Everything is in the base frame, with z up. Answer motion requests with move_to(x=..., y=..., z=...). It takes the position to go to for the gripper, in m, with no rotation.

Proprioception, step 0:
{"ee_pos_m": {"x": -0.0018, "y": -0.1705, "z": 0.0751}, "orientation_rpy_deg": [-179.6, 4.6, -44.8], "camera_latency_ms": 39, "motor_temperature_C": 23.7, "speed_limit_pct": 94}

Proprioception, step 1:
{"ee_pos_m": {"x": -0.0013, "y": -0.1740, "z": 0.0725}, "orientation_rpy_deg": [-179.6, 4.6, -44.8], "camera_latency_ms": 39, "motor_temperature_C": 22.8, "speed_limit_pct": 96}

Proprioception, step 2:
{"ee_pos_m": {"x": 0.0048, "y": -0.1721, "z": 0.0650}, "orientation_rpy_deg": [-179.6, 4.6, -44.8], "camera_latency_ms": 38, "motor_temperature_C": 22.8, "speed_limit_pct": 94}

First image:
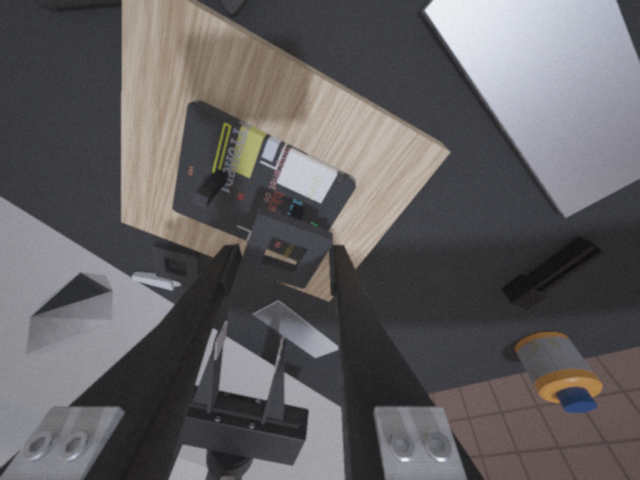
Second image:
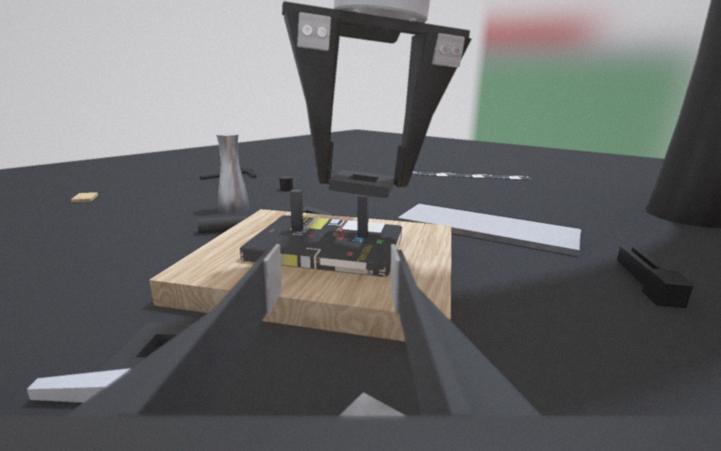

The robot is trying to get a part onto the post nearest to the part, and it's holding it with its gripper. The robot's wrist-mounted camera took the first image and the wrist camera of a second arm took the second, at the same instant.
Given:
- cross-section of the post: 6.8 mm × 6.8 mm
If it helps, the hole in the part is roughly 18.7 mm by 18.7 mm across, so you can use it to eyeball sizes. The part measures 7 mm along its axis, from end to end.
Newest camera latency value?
38 ms

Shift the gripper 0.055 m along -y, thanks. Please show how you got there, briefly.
Now at {"x": 0.0048, "y": -0.1721, "z": 0.0650}
Move by {"x": 0.0000, "y": -0.0550, "z": 0.0000}
x: 0.0048 + 0.0000 = 0.0048
y: -0.1721 - 0.0550 = -0.2271
z: 0.0650 + 0.0000 = 0.0650
Answer: move_to(x=0.0048, y=-0.2271, z=0.0650)
